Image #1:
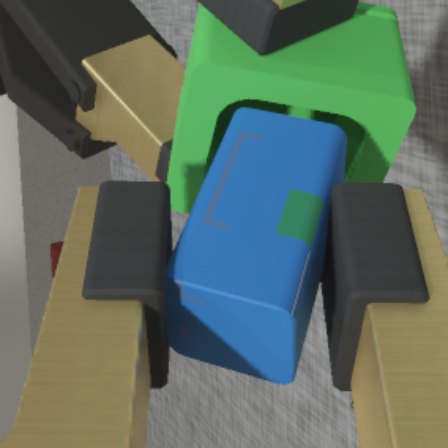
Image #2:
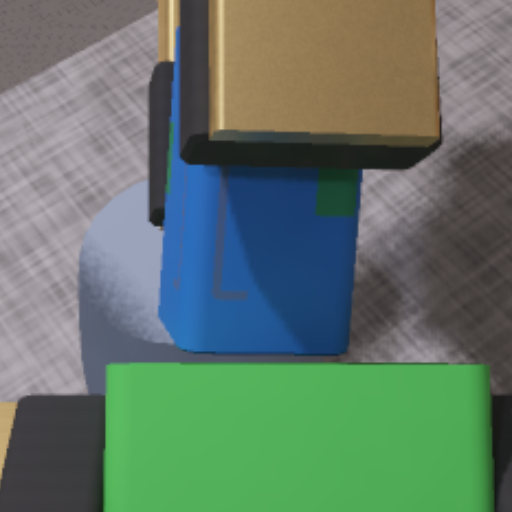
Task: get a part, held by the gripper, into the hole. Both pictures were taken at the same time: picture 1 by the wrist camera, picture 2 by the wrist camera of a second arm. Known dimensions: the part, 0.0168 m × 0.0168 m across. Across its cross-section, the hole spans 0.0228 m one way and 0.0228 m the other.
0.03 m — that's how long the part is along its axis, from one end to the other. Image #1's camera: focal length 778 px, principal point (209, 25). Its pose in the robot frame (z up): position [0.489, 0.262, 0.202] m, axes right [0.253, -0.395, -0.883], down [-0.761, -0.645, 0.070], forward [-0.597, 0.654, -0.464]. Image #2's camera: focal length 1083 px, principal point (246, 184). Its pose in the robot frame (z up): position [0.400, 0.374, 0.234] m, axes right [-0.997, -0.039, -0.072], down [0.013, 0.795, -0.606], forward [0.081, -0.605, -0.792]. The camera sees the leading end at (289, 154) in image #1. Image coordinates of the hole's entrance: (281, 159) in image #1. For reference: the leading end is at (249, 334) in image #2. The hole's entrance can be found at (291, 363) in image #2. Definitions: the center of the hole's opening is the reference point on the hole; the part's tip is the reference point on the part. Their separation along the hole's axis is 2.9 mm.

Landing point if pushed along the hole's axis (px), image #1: (289, 140)
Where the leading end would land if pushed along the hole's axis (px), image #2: (249, 363)
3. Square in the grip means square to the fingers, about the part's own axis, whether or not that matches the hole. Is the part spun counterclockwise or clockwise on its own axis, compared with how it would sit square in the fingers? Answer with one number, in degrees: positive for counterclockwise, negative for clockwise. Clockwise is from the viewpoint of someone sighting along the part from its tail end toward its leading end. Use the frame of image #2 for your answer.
+3
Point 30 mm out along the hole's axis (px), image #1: (282, 336)
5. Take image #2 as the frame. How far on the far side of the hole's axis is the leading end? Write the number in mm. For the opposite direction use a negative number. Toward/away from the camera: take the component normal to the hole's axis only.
+0.1
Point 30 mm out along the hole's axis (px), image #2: (289, 71)
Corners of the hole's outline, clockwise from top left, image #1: (223, 93), (374, 120), (333, 217), (197, 194)
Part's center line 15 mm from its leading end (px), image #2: (259, 185)
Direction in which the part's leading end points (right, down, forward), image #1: [0.32, -0.59, 0.74]
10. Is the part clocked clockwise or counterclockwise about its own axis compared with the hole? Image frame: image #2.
Counterclockwise
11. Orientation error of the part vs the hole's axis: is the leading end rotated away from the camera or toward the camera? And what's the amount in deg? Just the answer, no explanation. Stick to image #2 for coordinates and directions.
Away, 14 degrees
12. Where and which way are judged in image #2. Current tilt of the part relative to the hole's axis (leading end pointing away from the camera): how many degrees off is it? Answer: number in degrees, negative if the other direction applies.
+14
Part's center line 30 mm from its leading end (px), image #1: (228, 331)
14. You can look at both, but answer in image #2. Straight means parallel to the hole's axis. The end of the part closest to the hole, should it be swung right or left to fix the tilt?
It should be swung right.
